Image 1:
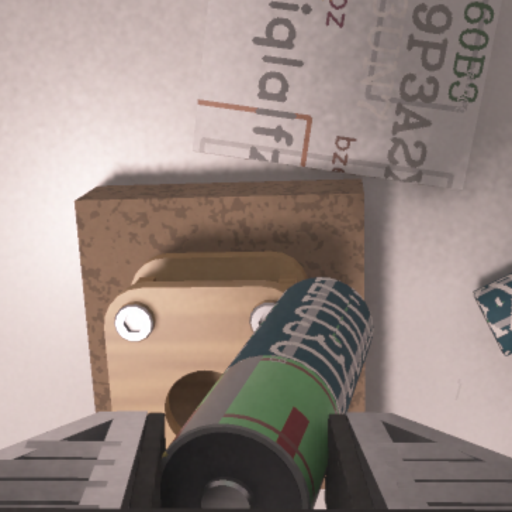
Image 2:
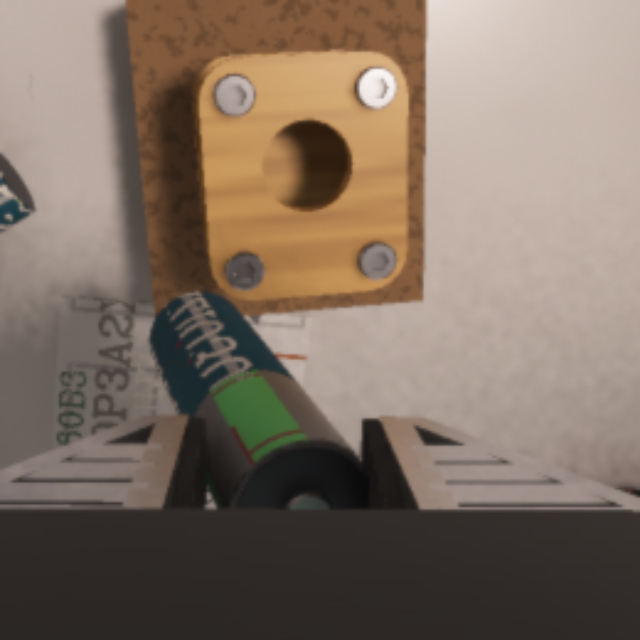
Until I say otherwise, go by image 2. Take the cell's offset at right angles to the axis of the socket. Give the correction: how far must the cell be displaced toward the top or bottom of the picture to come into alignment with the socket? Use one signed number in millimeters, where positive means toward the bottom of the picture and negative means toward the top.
-21.9 mm

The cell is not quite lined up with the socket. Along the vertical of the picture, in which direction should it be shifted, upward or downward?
Upward

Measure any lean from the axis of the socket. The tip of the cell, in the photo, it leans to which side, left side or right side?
left

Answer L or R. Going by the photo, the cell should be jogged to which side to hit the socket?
R
